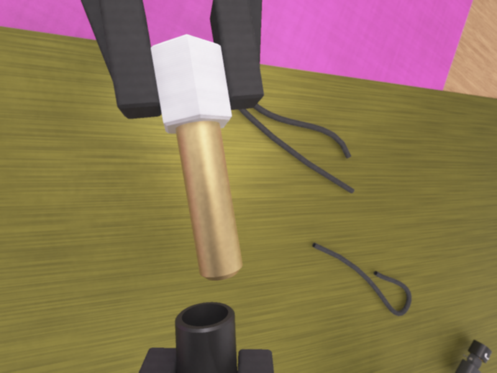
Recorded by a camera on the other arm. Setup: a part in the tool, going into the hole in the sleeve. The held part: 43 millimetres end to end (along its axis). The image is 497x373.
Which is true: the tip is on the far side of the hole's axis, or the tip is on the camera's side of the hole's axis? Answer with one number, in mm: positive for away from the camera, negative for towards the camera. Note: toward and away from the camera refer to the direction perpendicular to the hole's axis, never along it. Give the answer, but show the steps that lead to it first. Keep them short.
Tip at (222, 273), hole at (205, 314)
Gap along the axis ≈ 7.2 mm
Pushed straight in, it lands at (223, 310)
Its miss has a component of 1.2 px away from the camera
Scale that way ≈ 2.43 px/mm
Offset = 1.2 / 2.43 = 0.5 mm
=> +0.5

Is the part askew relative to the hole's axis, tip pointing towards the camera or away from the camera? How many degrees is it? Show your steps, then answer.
If it were straight, the part would be seen about 72° from end-on
It's seen about 71° from end-on
Its tail end leans 72 - 71 = 1° towards the camera, so its tip points away from the camera
=> Away, 1 degree

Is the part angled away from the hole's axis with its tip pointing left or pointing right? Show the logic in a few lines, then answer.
Tip at (222, 273)
30 mm back along its center line: (197, 121)
If it were straight, that would be at (215, 121)
The difference has a component of 18.6 px left
At about 5.2 px/mm, that's 18.6 / 5.2 = 3.6 mm
Its tail end leans asin(3.6 / 30) = 7° that way, so its tip points right
=> Right

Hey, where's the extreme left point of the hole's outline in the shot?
(181, 316)

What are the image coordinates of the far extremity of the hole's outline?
(205, 304)

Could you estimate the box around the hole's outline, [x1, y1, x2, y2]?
[181, 303, 228, 326]

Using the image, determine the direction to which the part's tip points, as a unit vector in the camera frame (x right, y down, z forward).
[0.16, 0.99, 0.03]

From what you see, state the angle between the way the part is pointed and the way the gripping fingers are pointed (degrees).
0 degrees
